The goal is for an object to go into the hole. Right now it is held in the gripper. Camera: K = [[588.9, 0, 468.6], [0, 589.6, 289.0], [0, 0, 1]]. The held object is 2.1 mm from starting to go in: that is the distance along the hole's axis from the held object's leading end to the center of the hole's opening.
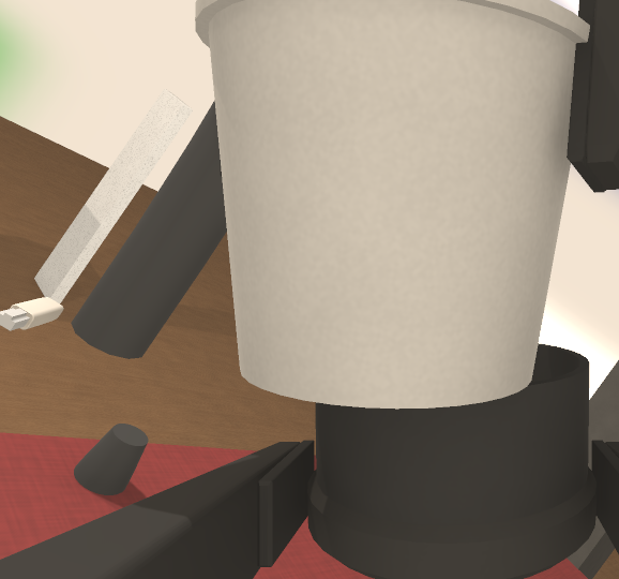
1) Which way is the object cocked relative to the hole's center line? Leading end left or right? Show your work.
Leading end at (390, 365)
30 mm back along its center line: (400, 160)
If it were straight, that would be at (388, 161)
The difference has a component of 12.0 px right
At about 6.98 px/mm, that's 12.0 / 6.98 = 1.7 mm
Its rear end leans asin(1.7 / 30) = 3° that way, so its leading end points left
Answer: left
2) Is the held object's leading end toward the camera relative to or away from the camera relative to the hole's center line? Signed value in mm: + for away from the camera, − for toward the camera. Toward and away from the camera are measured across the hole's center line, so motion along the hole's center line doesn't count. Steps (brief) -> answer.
Leading end at (390, 365), hole at (452, 358)
Gap along the axis ≈ 2.1 mm
Pushed straight in, it lands at (390, 380)
Its miss has a component of 20.8 px toward the camera
Scale that way ≈ 1.23 px/mm
Offset = 20.8 / 1.23 = 16.9 mm
Answer: -16.9
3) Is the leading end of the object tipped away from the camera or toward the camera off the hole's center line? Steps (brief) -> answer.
If it were straight, the object would be seen about 79° from end-on
It's seen about 77° from end-on
Its rear end leans 79 - 77 = 2° toward the camera, so its leading end points away from the camera
Answer: away
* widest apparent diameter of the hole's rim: 256 px
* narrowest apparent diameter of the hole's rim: 49 px
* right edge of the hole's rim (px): (575, 356)
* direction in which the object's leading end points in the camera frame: [-0.06, 0.99, 0.10]
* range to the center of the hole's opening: 10.6 cm
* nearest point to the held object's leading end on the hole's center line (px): (452, 346)
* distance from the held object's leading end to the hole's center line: 19.6 mm
